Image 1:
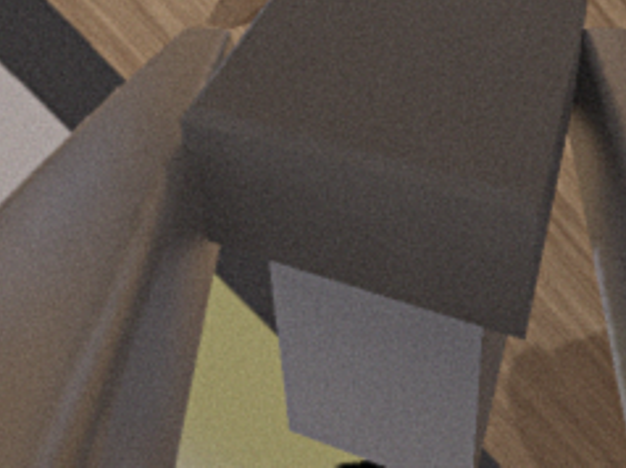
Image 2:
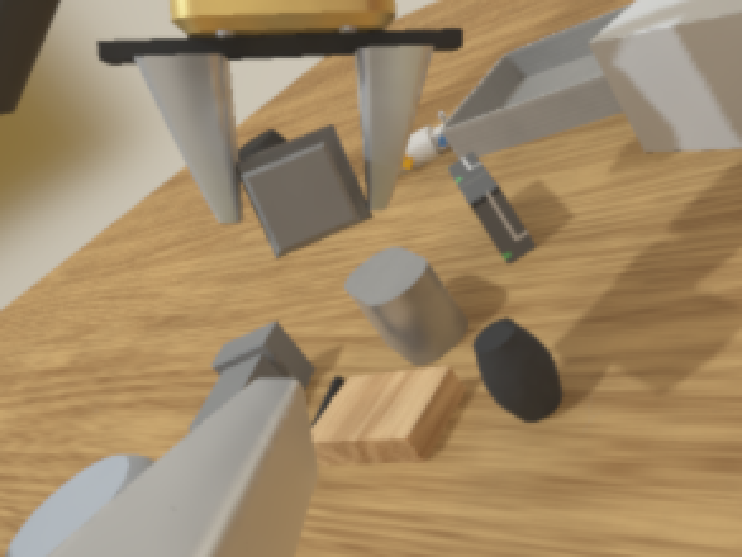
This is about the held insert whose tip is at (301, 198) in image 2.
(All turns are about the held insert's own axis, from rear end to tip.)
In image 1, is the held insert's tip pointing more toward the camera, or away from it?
away

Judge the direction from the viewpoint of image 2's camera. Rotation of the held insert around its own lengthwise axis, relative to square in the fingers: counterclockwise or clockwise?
counterclockwise

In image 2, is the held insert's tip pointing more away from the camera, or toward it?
toward

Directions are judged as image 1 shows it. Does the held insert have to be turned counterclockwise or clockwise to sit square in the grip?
counterclockwise

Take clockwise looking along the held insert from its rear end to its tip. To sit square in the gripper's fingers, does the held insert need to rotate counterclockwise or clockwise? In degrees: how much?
counterclockwise, 18°

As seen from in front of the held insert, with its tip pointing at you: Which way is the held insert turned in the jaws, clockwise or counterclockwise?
counterclockwise
